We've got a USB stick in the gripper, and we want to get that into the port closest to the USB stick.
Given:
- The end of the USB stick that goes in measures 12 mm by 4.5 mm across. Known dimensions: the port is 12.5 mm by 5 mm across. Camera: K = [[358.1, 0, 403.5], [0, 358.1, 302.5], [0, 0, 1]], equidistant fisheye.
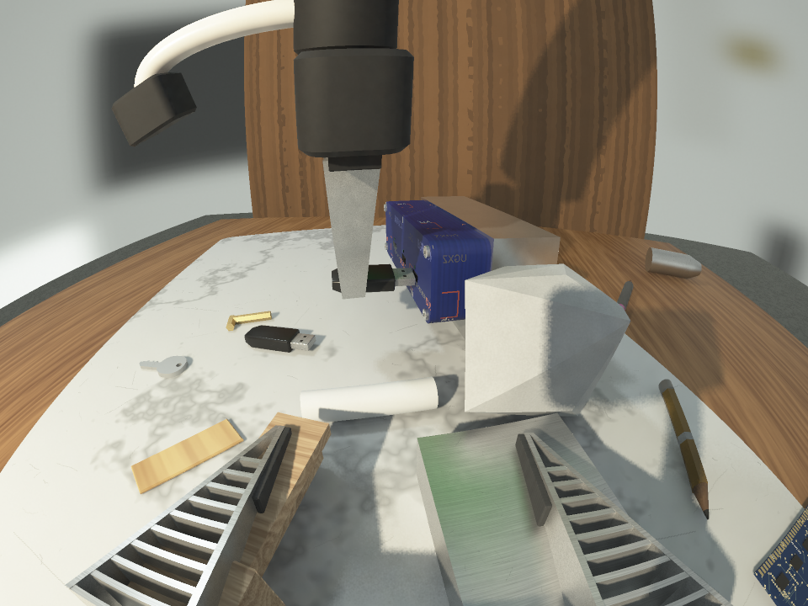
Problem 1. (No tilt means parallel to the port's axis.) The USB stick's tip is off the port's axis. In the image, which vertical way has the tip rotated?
Down
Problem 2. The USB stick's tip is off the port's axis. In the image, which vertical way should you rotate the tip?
Up
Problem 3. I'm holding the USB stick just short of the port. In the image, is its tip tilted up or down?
Down
